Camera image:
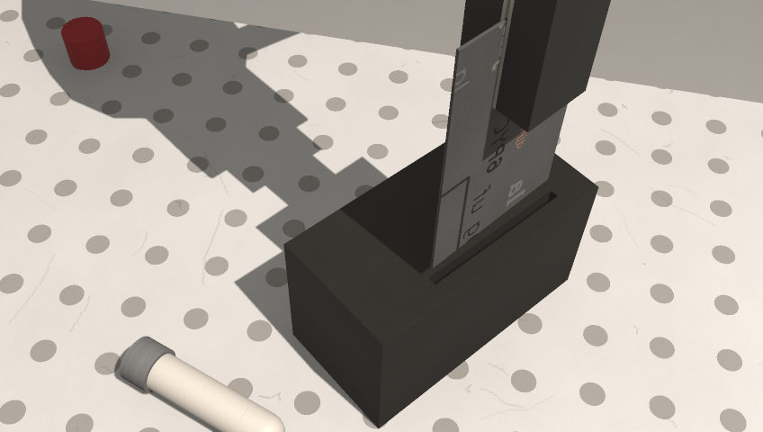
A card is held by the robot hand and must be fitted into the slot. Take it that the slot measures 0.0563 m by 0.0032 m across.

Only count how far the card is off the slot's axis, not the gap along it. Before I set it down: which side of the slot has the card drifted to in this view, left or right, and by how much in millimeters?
Left, 2.1 millimeters

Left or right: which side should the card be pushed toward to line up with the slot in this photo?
right

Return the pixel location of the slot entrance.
(495, 235)

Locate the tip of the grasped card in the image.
(491, 221)

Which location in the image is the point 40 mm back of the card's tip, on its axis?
(509, 133)

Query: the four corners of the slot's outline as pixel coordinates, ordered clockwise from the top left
(428, 278), (550, 190), (557, 196), (435, 284)

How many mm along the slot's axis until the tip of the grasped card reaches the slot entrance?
7.1 mm

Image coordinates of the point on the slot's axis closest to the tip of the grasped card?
(498, 222)

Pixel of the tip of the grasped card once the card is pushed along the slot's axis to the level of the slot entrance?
(488, 235)
